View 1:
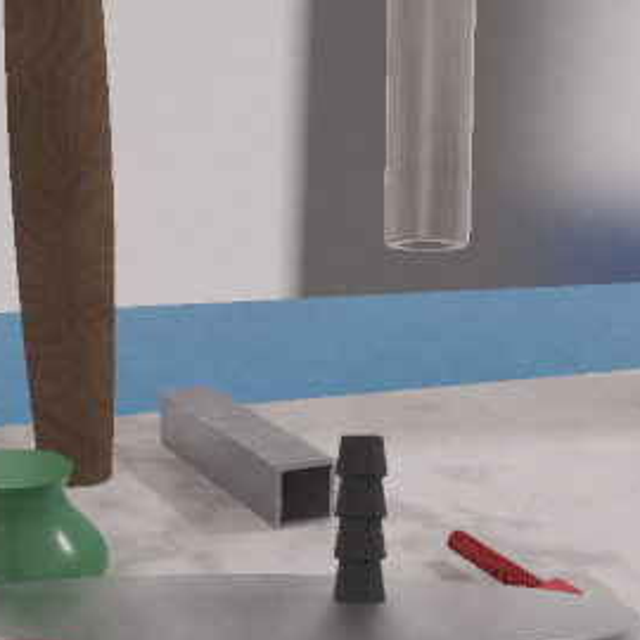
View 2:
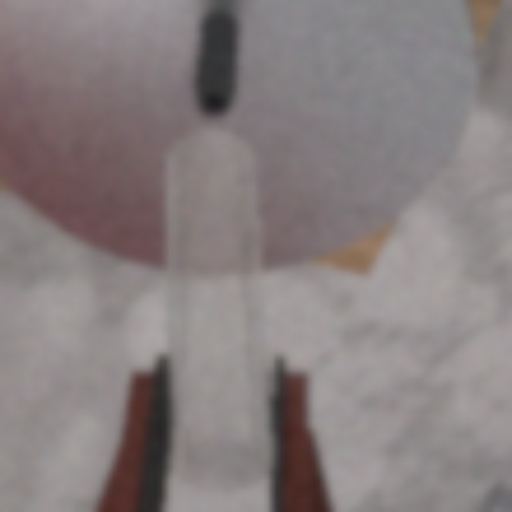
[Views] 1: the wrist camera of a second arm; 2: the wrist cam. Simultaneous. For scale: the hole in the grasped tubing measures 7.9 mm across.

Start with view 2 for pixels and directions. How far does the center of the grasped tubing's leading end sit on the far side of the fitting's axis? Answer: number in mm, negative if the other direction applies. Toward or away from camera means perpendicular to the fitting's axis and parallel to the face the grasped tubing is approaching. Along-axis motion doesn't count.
-9.0
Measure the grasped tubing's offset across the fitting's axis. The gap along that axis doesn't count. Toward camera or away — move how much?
9.0 mm away from the camera.
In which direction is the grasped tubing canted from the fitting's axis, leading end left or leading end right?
left
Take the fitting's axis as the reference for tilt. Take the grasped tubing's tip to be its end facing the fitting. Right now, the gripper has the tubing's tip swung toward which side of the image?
Left
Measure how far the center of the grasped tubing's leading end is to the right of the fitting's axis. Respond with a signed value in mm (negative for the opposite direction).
0.1
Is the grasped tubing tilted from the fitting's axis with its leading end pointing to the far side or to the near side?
near side
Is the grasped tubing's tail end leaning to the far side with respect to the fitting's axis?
yes
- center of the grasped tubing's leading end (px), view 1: (427, 245)
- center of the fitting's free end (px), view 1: (362, 435)
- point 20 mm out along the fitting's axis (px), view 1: (364, 289)
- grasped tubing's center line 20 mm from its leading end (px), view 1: (429, 95)
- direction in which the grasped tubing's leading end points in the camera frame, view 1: [-0.01, 0.99, 0.14]
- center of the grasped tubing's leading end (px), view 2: (210, 160)
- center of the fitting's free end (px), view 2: (214, 103)
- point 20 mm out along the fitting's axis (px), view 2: (208, 180)
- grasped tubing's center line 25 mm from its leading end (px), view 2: (215, 287)
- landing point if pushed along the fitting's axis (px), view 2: (218, 56)
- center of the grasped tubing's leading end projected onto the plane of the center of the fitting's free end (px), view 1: (422, 437)
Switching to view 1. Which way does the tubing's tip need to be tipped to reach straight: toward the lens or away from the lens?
Toward the lens, by 4.2°.
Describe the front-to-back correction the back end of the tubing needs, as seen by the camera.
Leaning away from the camera
